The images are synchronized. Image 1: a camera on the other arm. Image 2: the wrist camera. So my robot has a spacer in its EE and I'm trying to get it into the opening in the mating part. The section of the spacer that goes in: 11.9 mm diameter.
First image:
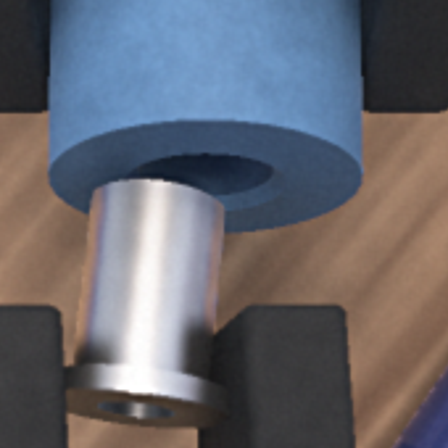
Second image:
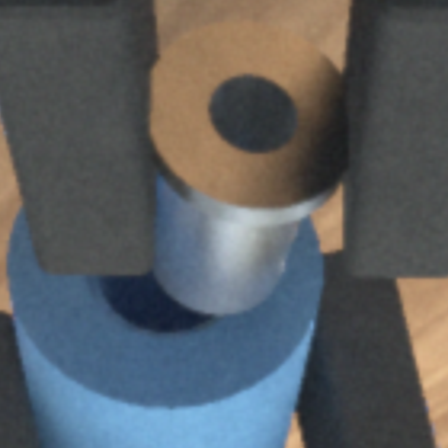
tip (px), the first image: (158, 206)
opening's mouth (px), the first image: (205, 184)
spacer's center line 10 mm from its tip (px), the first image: (146, 316)
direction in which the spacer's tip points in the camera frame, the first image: [0.10, -0.99, 0.13]
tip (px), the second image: (215, 252)
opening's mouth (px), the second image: (165, 263)
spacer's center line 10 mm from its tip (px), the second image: (234, 182)
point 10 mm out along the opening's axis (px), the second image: (167, 194)
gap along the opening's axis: 2.5 mm
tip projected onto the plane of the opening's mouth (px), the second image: (214, 268)
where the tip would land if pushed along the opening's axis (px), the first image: (159, 179)

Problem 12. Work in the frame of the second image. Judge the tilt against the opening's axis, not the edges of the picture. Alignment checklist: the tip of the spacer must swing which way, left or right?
right

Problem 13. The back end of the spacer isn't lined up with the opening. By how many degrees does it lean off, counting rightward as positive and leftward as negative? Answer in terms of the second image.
+6°

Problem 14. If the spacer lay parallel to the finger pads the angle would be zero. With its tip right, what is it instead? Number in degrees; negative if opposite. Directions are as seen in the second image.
-10

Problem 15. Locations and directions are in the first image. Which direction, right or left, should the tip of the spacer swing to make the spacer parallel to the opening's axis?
left

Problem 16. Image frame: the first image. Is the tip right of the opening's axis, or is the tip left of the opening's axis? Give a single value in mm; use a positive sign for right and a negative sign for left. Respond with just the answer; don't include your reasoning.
-4.1

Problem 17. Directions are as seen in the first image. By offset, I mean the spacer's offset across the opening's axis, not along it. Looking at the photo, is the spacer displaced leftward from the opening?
Yes
